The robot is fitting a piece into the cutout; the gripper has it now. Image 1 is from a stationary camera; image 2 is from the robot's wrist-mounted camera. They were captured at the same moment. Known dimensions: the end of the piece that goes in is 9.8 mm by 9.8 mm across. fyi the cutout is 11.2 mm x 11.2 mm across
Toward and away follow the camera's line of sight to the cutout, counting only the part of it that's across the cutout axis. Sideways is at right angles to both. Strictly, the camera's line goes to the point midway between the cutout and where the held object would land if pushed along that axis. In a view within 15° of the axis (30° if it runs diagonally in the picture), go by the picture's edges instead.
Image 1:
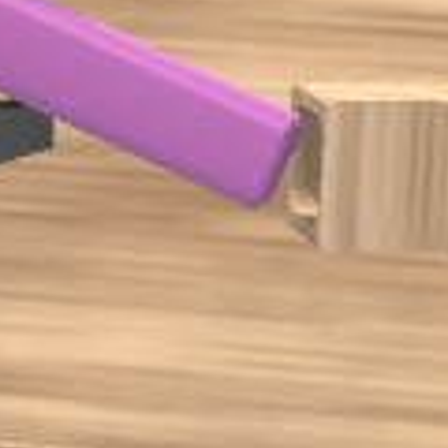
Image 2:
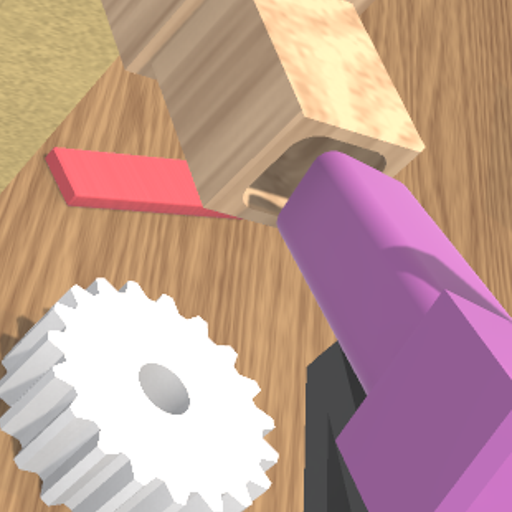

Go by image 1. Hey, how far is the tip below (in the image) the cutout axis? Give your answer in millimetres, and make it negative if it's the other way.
+0.1

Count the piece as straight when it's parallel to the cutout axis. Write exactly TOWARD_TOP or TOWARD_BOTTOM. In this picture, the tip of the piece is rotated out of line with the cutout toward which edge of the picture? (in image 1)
TOWARD_BOTTOM

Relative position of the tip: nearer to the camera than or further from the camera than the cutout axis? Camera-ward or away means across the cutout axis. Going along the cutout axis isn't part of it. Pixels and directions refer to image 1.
nearer

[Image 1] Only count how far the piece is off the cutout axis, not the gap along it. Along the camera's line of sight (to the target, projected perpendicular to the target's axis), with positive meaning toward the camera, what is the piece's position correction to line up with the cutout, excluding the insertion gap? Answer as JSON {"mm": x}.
{"mm": -1.9}

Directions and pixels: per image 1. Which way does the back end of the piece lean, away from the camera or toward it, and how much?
Away from the camera, 20 degrees.

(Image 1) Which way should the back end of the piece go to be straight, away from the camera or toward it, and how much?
Toward the camera, 20 degrees.

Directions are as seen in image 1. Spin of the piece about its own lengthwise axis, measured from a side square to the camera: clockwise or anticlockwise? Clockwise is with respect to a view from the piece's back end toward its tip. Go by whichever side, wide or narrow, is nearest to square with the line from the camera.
clockwise

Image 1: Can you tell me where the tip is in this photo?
[282, 165]

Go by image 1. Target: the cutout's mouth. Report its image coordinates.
[306, 164]

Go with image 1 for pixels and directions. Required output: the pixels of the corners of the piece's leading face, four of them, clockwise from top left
[294, 129], [305, 123], [270, 200], [259, 207]

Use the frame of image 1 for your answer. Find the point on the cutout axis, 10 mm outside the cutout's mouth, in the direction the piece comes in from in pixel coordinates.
[209, 164]

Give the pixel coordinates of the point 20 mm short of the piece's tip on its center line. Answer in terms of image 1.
[102, 82]

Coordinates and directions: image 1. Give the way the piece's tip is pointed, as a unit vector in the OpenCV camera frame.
[0.90, 0.43, -0.08]

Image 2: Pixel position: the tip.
[340, 207]

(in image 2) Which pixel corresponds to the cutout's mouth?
[313, 181]

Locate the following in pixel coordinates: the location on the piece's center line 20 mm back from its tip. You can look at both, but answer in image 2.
[398, 293]

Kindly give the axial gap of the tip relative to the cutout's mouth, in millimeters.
3.0 mm

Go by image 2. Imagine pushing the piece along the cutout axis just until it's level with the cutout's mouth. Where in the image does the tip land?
[330, 184]

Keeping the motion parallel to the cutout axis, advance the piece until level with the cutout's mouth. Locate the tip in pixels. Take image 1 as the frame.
[311, 165]

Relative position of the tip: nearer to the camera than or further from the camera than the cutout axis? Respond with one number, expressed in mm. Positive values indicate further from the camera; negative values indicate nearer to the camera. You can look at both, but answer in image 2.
+1.4

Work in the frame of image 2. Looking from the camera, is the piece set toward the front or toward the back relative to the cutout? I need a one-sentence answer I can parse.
It is set toward the back.
